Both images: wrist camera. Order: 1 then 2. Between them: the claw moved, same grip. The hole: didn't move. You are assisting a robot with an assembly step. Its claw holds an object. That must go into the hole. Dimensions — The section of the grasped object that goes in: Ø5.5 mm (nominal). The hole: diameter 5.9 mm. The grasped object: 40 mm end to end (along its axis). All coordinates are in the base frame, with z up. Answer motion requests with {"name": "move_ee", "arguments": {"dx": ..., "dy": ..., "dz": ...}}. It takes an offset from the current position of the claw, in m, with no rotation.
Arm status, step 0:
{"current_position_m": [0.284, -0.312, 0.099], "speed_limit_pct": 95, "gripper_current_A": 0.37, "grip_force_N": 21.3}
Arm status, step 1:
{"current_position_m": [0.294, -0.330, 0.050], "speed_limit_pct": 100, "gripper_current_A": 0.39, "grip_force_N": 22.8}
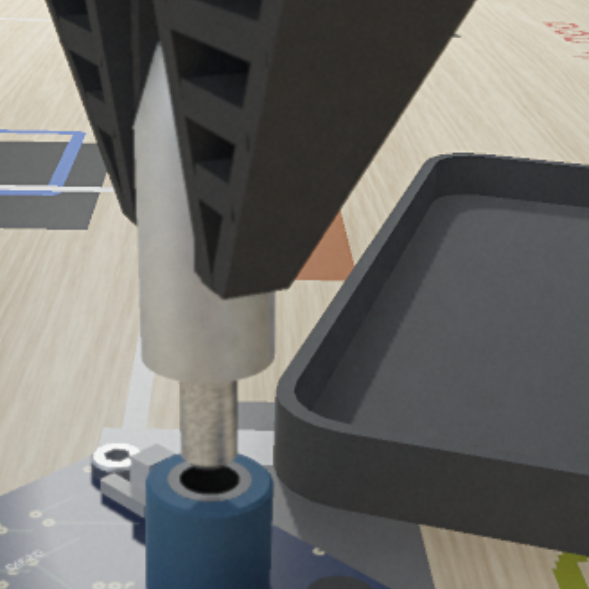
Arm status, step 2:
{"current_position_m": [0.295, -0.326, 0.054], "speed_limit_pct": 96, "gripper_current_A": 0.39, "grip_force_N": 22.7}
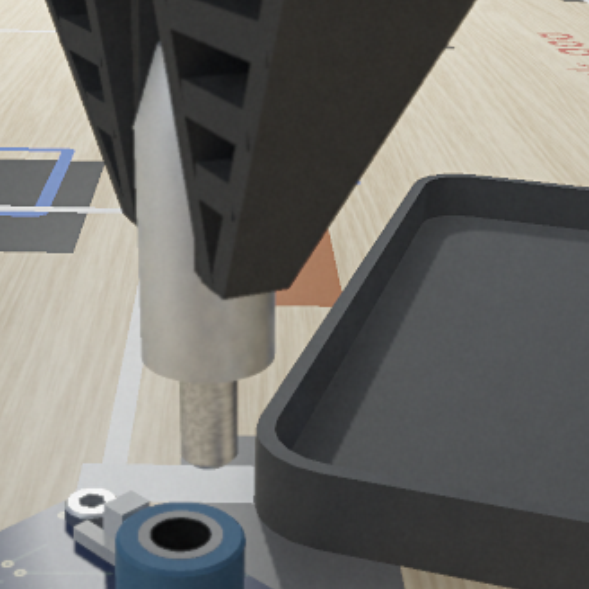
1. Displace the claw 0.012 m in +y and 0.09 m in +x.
{"name": "move_ee", "arguments": {"dx": 0.090, "dy": 0.012, "dz": 0.000}}
